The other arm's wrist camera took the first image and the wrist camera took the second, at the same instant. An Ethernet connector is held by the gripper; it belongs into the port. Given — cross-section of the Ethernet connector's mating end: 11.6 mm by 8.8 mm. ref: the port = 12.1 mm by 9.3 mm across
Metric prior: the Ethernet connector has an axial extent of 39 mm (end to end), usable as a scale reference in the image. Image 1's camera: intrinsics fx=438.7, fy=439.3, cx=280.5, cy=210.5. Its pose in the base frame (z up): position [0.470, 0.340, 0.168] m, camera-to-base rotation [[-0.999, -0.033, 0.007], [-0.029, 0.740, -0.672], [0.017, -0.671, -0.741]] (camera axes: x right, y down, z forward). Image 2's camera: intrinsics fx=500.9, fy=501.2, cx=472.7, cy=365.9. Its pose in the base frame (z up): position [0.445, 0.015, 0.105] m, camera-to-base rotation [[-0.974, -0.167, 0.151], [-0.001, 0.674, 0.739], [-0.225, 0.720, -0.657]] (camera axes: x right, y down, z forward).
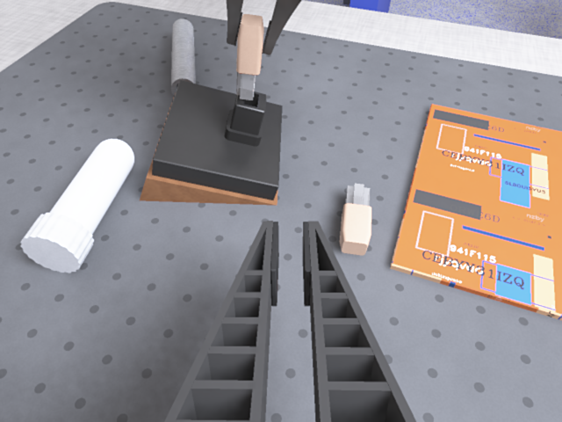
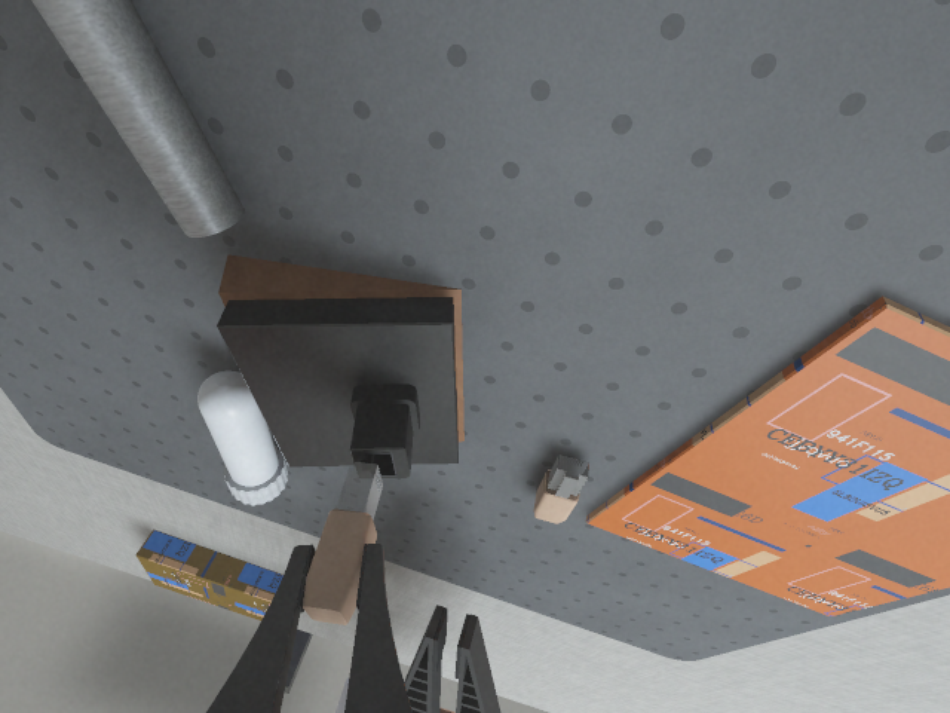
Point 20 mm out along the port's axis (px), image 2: x=373, y=530
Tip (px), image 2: x=369, y=473
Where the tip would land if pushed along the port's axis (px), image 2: x=370, y=465
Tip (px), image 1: x=247, y=93
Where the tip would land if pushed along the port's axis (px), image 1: x=246, y=97
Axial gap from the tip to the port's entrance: 3 mm
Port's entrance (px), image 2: x=381, y=464
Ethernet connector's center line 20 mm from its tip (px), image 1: x=249, y=58
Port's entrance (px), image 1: x=251, y=99
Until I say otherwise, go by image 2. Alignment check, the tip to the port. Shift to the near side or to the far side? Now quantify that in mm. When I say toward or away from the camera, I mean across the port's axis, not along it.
Near side, 1 mm
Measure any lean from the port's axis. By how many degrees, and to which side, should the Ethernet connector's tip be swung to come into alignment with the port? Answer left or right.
9 degrees, left
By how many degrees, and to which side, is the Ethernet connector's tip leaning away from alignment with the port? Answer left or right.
9 degrees, right
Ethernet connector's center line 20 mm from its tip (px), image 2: x=349, y=539
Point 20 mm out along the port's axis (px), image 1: x=260, y=65
